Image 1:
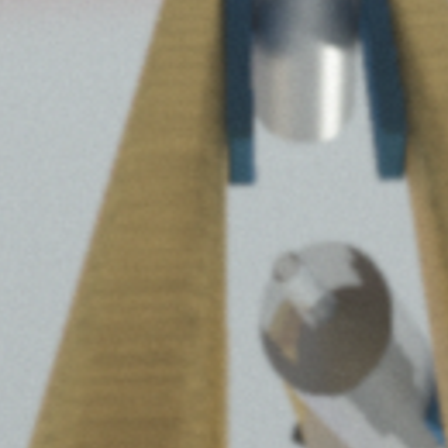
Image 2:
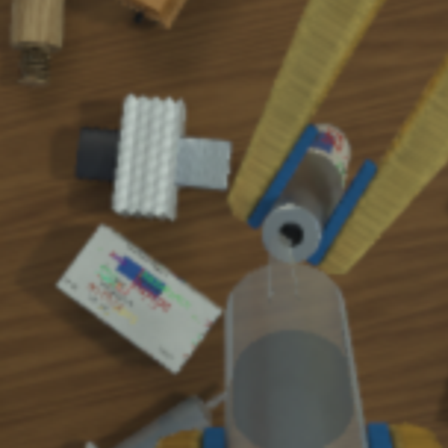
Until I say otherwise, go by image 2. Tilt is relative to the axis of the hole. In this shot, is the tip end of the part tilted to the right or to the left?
It's tilted to the left.

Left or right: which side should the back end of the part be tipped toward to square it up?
Left

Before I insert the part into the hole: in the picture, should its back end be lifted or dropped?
Lifted

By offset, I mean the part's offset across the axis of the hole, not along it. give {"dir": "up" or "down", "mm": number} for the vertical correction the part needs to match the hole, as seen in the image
{"dir": "down", "mm": 4}

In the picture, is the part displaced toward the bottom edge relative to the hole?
No
